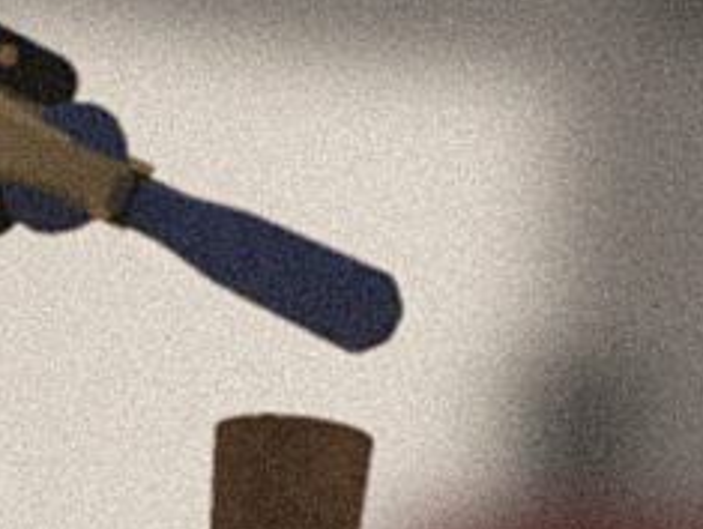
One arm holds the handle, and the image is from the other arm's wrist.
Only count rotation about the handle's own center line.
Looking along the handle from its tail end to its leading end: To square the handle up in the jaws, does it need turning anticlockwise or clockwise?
clockwise
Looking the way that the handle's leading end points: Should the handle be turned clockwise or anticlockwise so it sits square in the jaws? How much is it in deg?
clockwise, 5 degrees
